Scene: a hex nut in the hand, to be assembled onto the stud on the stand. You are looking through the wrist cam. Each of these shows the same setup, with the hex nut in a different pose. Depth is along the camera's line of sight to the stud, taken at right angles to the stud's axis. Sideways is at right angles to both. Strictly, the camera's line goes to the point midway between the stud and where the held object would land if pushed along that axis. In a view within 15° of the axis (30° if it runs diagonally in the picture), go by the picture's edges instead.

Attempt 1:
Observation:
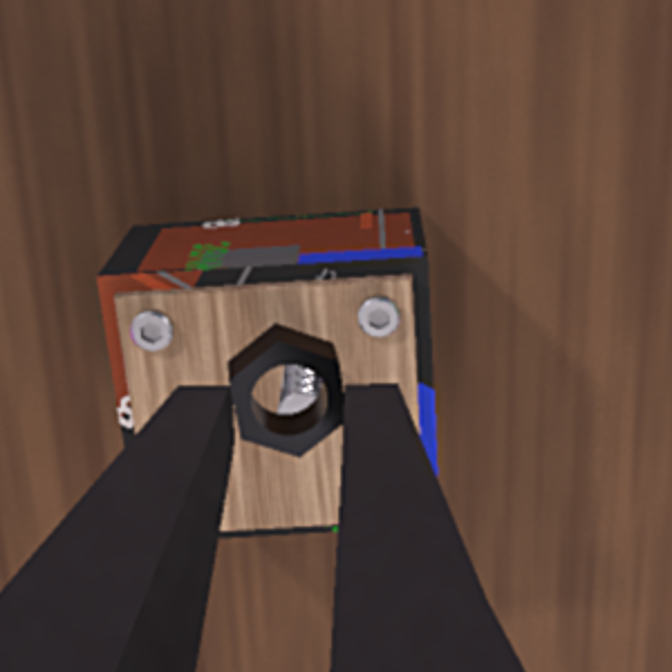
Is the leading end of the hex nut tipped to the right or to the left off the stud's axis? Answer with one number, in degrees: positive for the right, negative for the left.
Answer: -7
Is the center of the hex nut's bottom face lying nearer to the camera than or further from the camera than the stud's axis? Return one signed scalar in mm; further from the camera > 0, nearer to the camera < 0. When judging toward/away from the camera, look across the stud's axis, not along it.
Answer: -15.8
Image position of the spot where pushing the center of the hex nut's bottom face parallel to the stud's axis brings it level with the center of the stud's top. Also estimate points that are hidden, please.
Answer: x=296, y=311

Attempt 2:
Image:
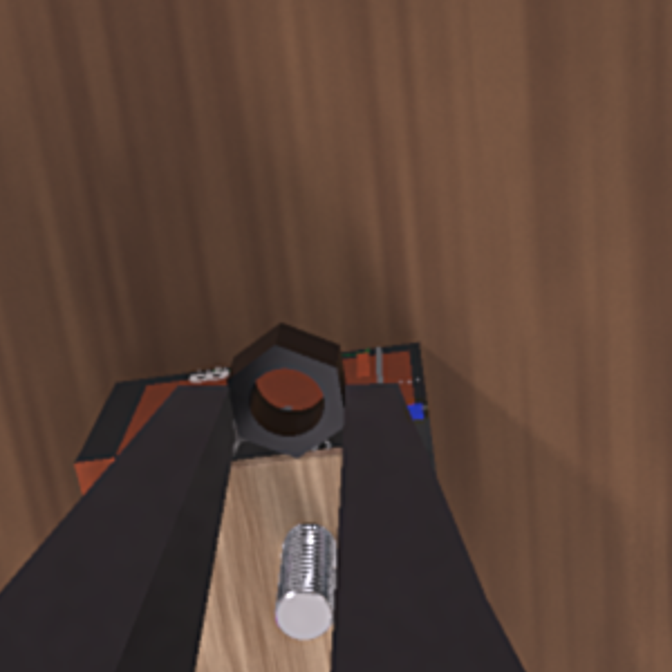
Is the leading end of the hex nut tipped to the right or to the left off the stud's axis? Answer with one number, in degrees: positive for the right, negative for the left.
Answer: 2
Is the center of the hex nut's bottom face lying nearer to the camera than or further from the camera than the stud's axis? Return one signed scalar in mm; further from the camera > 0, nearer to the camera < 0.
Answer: -34.5
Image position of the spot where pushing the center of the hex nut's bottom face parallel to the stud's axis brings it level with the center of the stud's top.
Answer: x=293, y=371

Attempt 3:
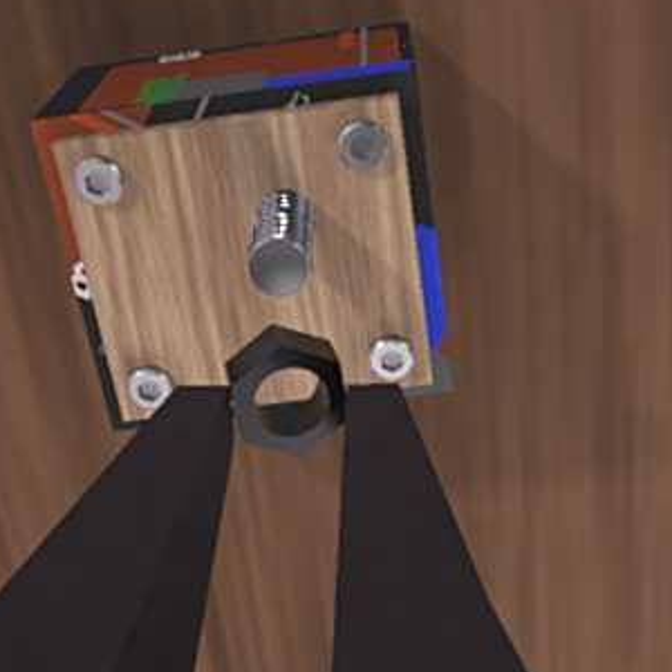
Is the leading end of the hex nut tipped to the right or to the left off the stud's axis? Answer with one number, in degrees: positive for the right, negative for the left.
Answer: -12
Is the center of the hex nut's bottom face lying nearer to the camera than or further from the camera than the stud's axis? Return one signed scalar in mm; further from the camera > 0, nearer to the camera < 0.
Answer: 9.7
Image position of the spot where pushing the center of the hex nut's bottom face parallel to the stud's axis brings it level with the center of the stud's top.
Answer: x=286, y=342

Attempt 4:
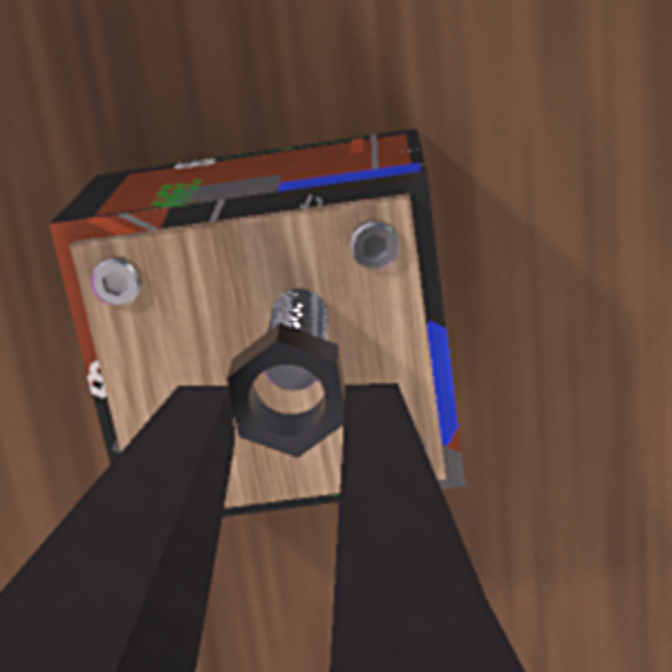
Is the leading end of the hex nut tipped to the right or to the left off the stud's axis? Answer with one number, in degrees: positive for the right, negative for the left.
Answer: 0
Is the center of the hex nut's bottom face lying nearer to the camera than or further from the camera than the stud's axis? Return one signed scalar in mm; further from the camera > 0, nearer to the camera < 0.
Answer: 0.0
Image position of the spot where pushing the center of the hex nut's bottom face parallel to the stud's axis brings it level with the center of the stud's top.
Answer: x=292, y=363

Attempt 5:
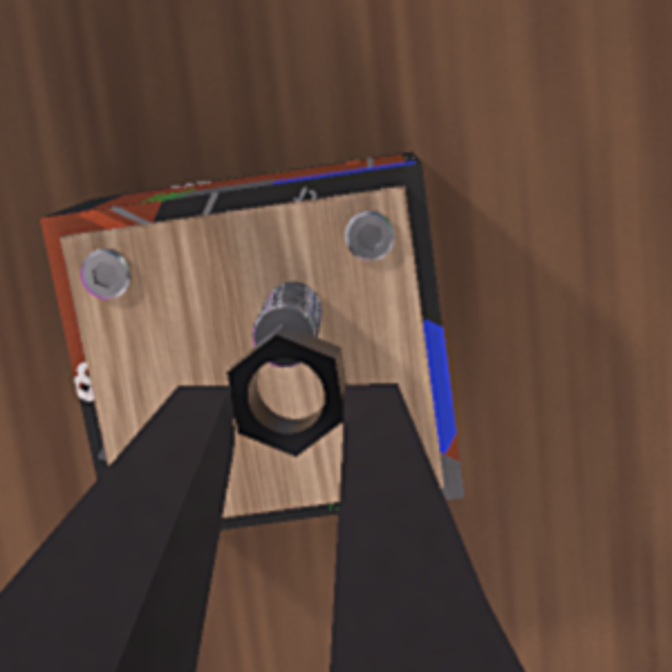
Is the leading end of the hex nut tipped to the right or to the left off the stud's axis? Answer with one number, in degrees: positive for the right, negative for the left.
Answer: 5
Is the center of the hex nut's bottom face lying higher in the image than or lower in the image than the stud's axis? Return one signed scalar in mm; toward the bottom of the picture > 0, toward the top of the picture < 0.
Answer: 5.3
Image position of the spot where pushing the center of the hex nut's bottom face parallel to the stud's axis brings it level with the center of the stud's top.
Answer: x=294, y=380

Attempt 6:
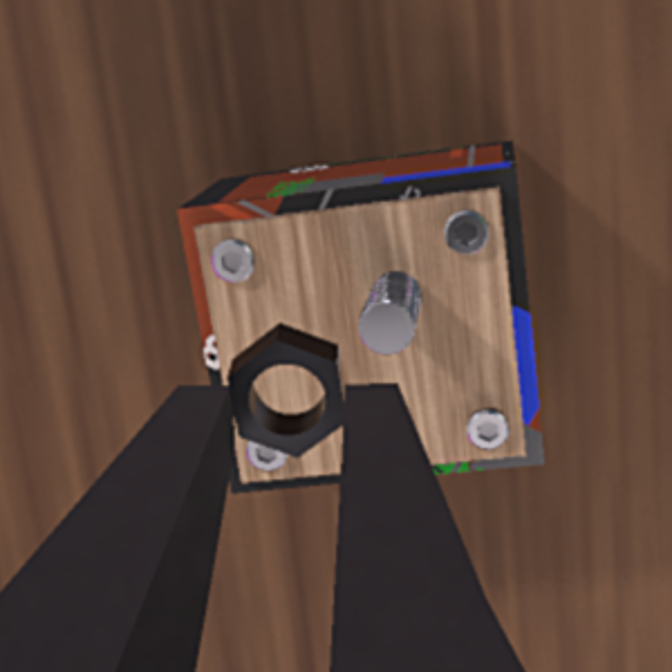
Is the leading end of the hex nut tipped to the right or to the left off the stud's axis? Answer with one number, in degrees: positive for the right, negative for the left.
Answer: -6
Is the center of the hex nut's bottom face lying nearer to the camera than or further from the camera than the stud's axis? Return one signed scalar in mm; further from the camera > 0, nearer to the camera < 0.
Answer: 3.6
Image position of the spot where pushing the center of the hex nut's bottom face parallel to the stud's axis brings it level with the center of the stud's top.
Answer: x=317, y=327

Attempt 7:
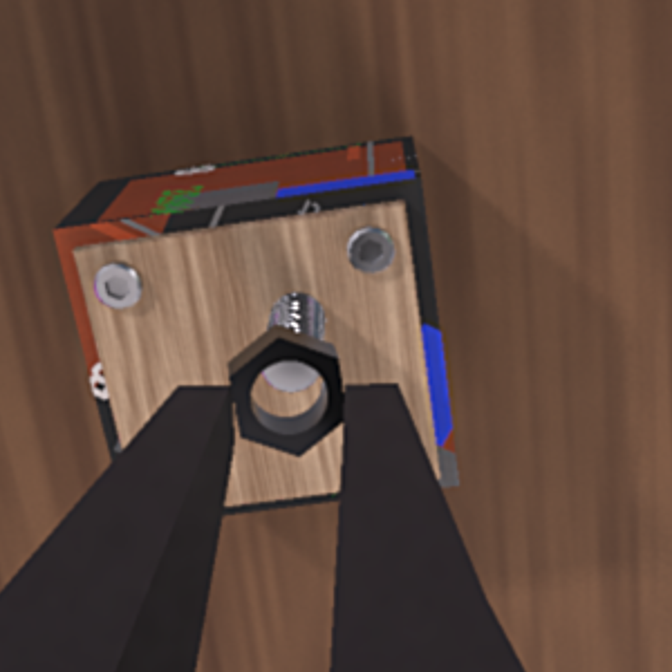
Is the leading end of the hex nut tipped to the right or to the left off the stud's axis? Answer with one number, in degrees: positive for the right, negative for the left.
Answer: -6
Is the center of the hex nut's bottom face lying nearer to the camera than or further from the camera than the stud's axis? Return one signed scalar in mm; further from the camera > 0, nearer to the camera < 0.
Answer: -1.3
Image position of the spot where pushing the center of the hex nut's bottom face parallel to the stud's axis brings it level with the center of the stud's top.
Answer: x=289, y=355

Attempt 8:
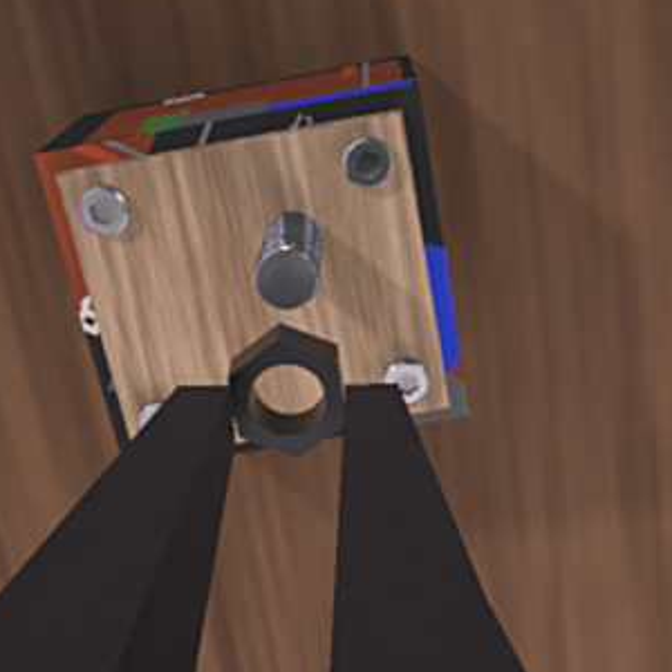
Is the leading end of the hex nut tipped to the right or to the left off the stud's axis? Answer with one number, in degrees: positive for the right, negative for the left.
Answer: 0
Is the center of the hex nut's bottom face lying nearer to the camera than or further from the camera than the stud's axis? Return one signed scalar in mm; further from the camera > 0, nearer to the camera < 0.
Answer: 10.4
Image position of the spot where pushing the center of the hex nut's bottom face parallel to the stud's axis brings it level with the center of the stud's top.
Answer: x=292, y=363
